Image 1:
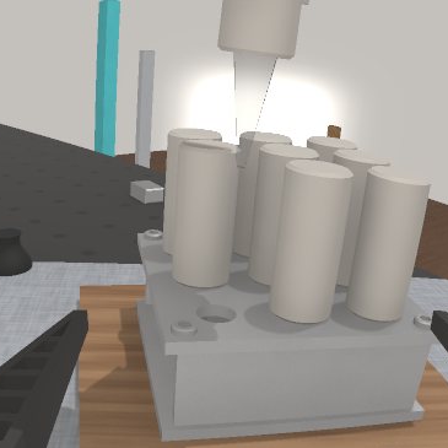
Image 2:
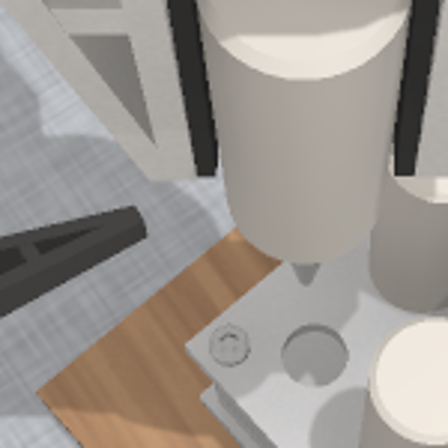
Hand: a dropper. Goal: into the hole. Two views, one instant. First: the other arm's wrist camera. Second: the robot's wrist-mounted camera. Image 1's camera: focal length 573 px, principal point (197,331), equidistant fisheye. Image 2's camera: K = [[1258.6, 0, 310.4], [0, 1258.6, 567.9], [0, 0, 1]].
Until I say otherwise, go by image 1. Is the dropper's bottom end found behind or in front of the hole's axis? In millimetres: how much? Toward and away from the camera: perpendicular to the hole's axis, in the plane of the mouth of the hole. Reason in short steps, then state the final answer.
Image 1: bottom at (240,167), hole at (216,313)
Image 2: bottom at (305,278), hole at (314,355)
Let g be the gap along the axis, d the offset away from image 1's camera, and s the offset to the right in image 1
s ≈ 2.9 mm
In image 1 it looks 36.1 mm out along the axis: 0.9 g + 0.44 d = 36.1
In image 2 it looks -1.3 mm across the axis (right is positive): 0.89 d + 0.46 s = -1.3
Solving: g = 41.6 mm, d = -3.0 mm
Answer: in front, 3.0 mm

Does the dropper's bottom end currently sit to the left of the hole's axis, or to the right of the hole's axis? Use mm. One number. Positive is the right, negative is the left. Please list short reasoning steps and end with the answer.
Bottom at (240,167), hole at (216,313)
Gap along the axis ≈ 41.7 mm
Pushed straight in, it lands at (226,319)
Its miss has a component of 10.7 px to the right
Scale that way ≈ 3.66 px/mm
Offset = 10.7 / 3.66 = 2.9 mm
Answer: 2.9
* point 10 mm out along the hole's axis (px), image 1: (219,280)
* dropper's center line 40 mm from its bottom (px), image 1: (261,4)
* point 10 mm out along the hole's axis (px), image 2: (314,334)
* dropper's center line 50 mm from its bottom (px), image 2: (304,93)
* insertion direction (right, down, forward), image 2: [0.00, 0.17, 0.98]
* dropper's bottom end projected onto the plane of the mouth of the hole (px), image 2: (306,377)

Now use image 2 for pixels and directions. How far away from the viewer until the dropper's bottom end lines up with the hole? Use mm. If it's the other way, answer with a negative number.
3.9

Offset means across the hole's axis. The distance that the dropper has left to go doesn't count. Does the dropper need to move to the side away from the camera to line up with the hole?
Yes
